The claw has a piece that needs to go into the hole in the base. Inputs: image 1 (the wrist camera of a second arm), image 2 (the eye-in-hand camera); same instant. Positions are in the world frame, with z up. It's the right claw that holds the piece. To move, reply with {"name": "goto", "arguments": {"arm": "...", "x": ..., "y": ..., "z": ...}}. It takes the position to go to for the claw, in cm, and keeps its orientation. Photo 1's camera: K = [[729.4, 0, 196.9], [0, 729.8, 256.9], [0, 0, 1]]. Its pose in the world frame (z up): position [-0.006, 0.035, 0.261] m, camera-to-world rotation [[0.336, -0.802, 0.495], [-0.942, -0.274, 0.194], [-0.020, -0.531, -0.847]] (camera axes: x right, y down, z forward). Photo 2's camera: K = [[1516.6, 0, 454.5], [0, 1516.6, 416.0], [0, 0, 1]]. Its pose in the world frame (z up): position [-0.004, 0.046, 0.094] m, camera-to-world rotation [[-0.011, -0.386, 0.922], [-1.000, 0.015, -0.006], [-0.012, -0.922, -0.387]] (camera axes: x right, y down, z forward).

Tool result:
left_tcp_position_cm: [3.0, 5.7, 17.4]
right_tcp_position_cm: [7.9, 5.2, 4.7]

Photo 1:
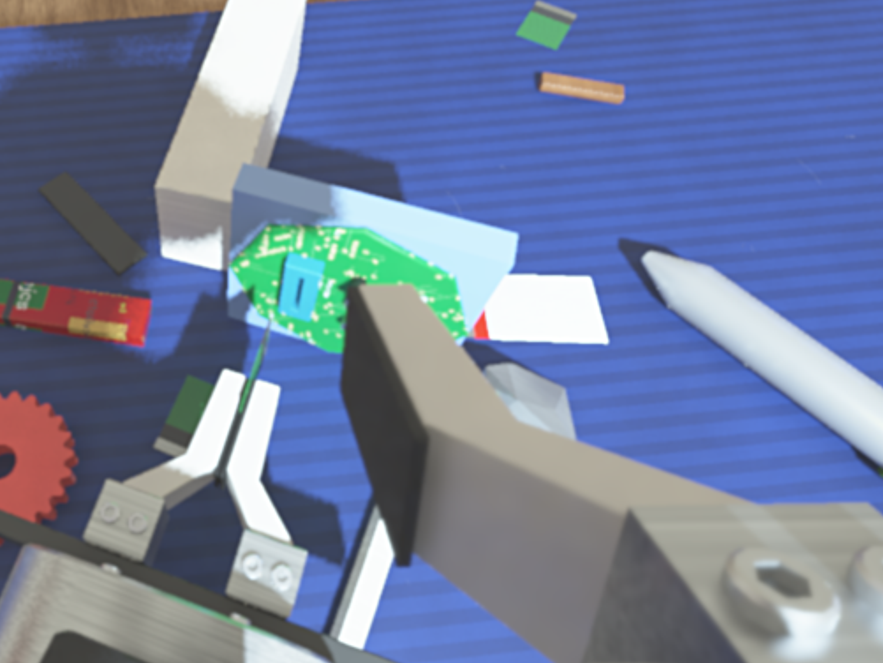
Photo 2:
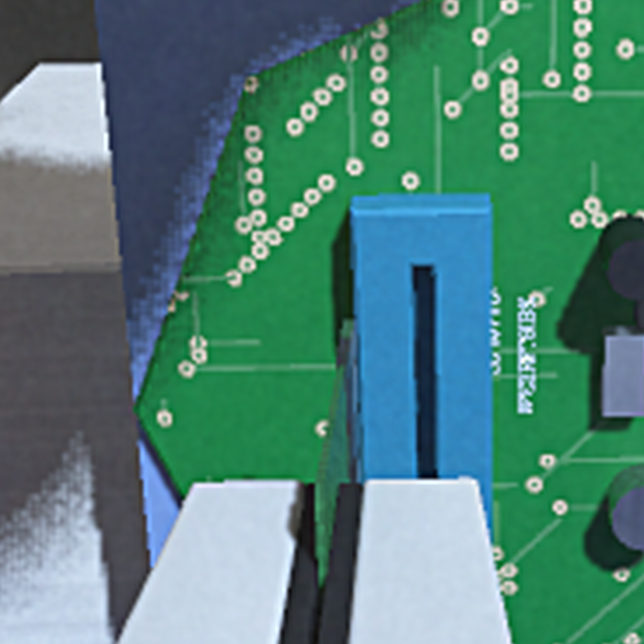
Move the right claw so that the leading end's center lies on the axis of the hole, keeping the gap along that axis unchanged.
{"name": "goto", "arguments": {"arm": "right", "x": 7.9, "y": 4.7, "z": 4.5}}
